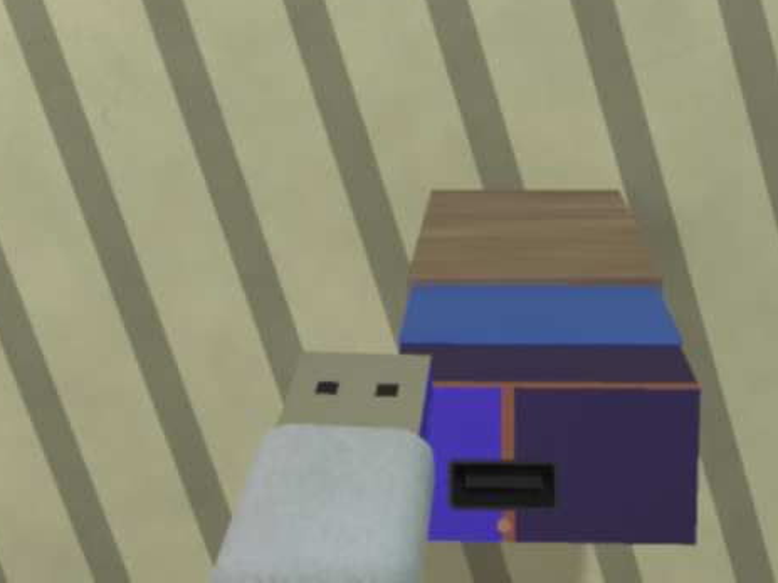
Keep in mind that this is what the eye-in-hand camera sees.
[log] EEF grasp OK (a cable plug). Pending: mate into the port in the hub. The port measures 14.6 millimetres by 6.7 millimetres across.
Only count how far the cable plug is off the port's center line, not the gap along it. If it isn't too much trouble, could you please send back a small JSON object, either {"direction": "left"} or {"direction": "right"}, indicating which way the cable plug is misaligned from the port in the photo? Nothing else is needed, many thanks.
{"direction": "left"}

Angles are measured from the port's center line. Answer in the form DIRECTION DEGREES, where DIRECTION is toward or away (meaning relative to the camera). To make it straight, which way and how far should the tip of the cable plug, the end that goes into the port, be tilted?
away 17

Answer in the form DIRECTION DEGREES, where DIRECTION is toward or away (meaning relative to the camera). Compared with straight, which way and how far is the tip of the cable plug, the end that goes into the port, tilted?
toward 17

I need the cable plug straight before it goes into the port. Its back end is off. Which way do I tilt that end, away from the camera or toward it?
Toward the camera.

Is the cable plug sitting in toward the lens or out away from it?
in
